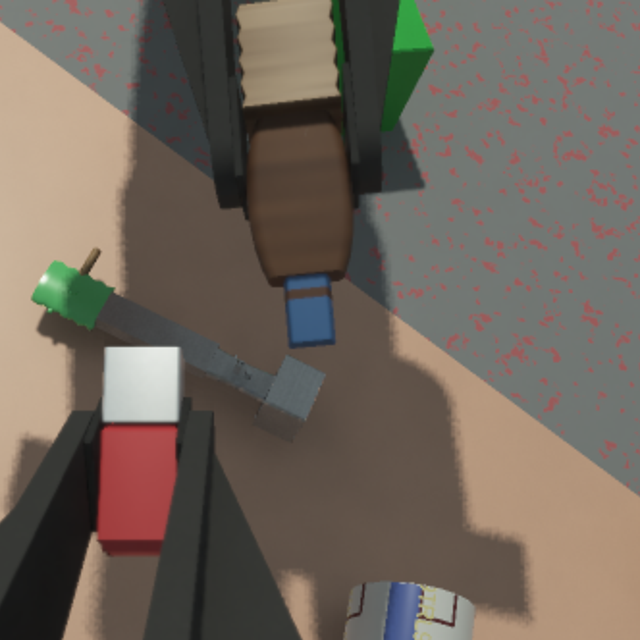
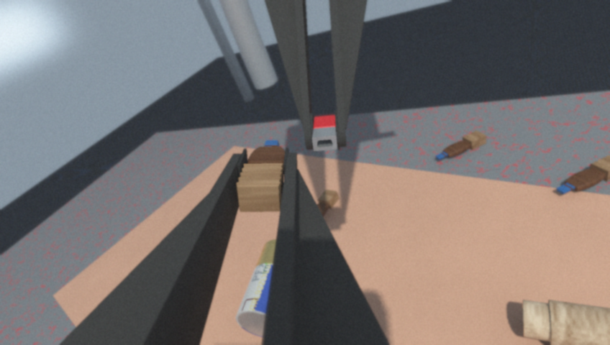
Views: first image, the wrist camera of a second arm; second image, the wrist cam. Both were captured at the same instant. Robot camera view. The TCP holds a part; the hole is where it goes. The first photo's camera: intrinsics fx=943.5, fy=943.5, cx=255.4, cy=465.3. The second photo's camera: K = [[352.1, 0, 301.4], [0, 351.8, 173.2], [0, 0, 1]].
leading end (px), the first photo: [312, 343]
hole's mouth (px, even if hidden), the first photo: [145, 355]
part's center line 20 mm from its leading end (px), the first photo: [300, 201]
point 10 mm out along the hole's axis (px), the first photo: [147, 284]
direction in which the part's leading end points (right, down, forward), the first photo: [0.07, 0.98, -0.19]
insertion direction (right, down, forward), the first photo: [0.00, 0.97, -0.24]
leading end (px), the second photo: [272, 143]
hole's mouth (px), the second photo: [324, 143]
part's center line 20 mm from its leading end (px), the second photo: [267, 162]
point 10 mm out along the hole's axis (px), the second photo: [324, 153]
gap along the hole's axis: 0.06 cm
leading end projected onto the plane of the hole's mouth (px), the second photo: [272, 142]
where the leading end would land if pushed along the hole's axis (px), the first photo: [312, 348]
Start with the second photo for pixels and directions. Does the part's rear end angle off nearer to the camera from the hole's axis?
yes
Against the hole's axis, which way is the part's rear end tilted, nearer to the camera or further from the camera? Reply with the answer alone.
nearer
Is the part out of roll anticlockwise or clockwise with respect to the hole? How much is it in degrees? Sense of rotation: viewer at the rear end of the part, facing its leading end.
clockwise, 5.7°
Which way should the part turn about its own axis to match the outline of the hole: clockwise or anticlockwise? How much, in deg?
anticlockwise, 5.7°
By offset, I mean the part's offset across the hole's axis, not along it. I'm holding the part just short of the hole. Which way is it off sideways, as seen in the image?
Left.
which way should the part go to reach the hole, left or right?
right
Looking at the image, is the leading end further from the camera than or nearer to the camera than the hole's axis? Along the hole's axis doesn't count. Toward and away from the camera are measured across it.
further
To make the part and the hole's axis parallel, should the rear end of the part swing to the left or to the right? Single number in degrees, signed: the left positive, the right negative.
3.0
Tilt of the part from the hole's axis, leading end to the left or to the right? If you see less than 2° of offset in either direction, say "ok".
left
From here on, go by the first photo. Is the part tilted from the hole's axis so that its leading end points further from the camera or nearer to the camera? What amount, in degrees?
further, 2.3°
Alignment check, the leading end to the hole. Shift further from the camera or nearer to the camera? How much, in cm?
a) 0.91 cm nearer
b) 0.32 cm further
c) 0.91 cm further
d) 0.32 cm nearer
b
